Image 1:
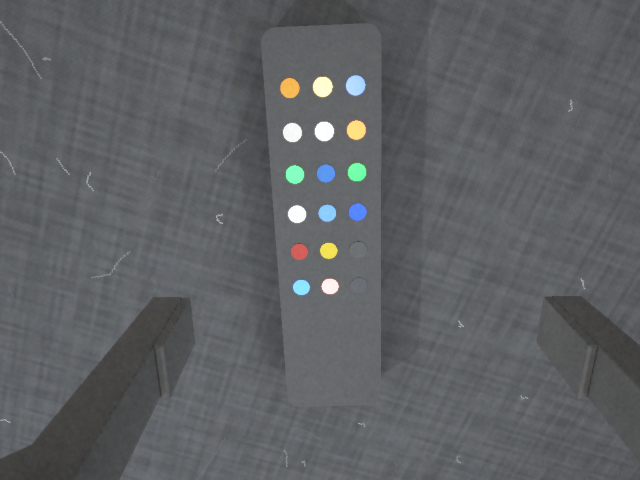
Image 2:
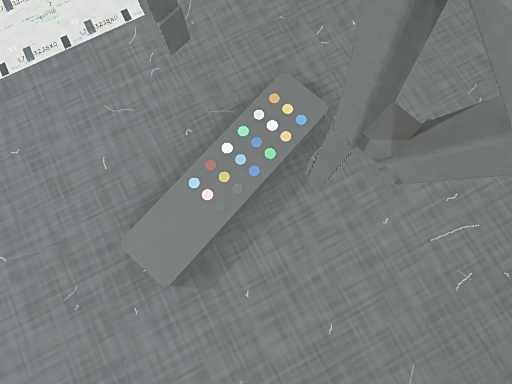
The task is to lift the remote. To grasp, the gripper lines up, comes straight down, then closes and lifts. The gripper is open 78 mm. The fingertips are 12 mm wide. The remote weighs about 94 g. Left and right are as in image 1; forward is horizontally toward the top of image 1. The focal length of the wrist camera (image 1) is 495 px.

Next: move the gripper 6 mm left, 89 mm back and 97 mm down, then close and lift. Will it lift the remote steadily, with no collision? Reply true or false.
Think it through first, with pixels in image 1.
Open fingertips: [247, 387] and [412, 386]
Their height above the table: 9 mm
Way in: clear.
The fingers overlap it by 8 mm from their tips.
Width at the pads: 42 mm
Once gripped, the pads press on it head-on.
Weight: about 94 g
Center of mass: [328, 234], 77 mm horizontally from the middle of where it's gripped
The pads can hold that.
Answer: true

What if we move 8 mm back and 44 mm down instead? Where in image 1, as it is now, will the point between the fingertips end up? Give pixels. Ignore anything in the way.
[353, 273]

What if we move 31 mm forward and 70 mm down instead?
[352, 137]

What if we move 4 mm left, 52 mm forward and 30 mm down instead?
[347, 74]

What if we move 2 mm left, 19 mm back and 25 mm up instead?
[362, 472]

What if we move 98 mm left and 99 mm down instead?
[112, 202]

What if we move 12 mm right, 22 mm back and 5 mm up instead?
[417, 414]

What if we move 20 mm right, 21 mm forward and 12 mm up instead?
[481, 251]

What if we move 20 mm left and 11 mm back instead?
[278, 360]
